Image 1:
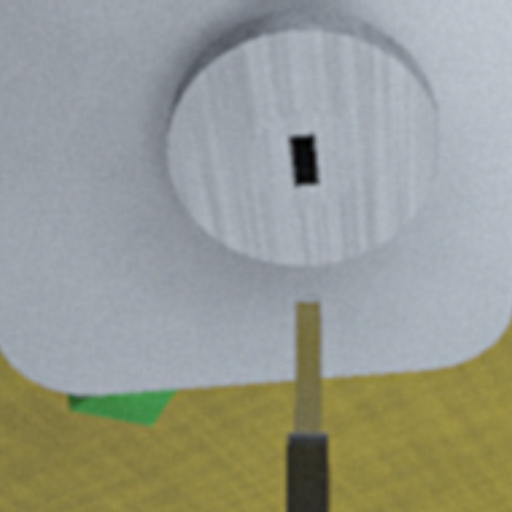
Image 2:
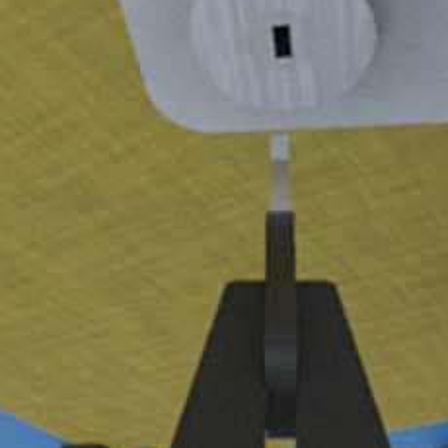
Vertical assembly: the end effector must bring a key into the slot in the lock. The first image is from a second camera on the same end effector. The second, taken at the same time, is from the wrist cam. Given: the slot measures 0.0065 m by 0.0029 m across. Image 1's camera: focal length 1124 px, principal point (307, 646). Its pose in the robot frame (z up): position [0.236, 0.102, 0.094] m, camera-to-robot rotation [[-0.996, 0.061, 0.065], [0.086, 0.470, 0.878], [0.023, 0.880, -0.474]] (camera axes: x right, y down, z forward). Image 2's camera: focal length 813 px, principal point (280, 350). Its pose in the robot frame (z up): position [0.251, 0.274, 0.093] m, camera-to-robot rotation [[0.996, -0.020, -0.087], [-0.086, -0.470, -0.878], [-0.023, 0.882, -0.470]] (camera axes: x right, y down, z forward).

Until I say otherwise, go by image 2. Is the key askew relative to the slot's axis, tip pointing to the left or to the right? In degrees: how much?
Left, 1°
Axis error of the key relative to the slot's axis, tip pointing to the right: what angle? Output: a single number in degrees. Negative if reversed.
-1
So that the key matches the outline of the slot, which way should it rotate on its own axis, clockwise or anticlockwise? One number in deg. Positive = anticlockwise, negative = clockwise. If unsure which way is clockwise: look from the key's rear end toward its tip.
5
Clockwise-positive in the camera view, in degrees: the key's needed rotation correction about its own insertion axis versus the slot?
-5°
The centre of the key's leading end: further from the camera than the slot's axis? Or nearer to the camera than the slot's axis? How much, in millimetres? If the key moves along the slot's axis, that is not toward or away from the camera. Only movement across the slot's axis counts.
Nearer, 0.1 mm
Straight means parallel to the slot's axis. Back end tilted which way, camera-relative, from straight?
Toward the camera.
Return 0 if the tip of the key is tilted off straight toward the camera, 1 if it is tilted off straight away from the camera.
1
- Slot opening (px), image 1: (304, 160)
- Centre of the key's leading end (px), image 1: (308, 299)
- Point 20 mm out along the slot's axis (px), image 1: (308, 296)
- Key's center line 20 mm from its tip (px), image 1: (307, 470)
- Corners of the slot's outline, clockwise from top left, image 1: (288, 135), (315, 133), (320, 184), (294, 186)
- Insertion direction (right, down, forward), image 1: [-0.02, -0.88, 0.47]
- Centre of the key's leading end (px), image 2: (279, 139)
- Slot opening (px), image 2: (282, 41)
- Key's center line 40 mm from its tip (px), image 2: (280, 374)
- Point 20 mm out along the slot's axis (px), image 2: (279, 137)
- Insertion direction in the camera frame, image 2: [0.02, -0.88, 0.47]
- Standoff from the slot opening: 20.4 mm
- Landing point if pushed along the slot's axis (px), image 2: (282, 41)
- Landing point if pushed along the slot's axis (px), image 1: (303, 161)
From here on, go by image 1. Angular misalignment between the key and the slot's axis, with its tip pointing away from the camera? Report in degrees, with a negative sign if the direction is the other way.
-4
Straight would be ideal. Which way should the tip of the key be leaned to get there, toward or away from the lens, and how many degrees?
Away from the lens, 4°
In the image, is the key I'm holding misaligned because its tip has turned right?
Yes
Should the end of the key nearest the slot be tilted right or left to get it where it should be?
left
